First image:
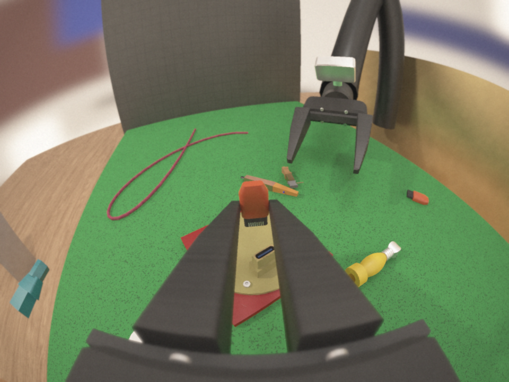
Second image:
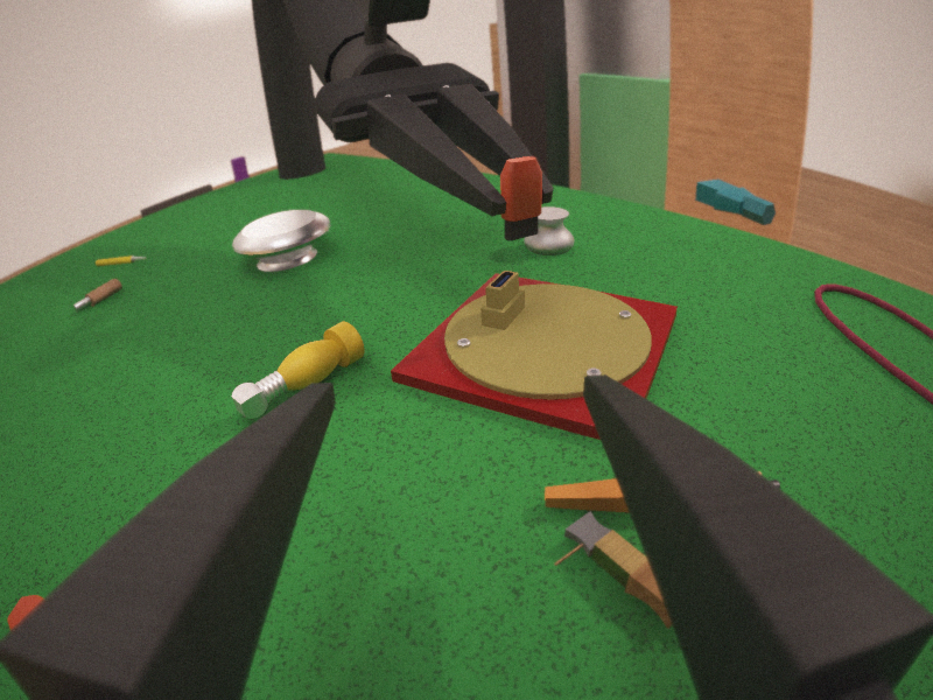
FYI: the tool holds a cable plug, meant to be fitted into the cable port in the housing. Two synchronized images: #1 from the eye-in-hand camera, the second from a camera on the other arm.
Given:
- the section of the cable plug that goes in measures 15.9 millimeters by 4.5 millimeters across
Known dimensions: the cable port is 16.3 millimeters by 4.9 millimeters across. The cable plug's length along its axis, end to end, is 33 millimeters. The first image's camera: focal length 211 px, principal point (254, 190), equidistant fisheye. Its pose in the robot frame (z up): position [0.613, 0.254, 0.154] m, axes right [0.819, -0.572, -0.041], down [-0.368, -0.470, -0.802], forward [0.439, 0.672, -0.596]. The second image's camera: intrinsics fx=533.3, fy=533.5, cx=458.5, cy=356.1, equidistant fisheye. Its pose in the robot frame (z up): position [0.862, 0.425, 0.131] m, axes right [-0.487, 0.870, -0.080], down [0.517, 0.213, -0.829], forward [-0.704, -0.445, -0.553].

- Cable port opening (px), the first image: (265, 252)
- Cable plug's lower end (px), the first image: (256, 224)
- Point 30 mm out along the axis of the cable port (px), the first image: (264, 223)
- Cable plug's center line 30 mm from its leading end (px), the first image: (253, 188)
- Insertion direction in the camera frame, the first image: [0.04, 0.80, 0.60]
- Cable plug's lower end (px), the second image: (521, 236)
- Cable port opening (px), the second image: (502, 279)
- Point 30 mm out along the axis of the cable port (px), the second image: (499, 215)
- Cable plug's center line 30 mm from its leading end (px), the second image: (521, 167)
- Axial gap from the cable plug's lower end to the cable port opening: 22 mm
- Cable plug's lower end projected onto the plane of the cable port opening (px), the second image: (522, 282)
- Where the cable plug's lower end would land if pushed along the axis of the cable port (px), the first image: (257, 244)

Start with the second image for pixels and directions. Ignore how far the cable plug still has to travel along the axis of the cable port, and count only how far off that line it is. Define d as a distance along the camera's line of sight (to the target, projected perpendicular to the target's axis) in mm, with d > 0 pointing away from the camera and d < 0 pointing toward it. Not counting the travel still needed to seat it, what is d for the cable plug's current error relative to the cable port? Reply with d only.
-4

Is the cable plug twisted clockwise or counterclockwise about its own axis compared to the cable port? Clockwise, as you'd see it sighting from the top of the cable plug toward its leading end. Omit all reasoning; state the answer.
Clockwise

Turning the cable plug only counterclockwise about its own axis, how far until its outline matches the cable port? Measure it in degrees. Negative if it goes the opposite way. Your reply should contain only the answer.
31.2

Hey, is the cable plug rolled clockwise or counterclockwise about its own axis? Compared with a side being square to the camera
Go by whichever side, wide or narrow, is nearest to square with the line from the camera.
Counterclockwise

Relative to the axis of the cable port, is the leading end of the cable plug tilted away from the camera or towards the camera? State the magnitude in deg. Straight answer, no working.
Away, 0.7°

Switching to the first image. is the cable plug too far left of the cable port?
yes

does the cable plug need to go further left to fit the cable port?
no
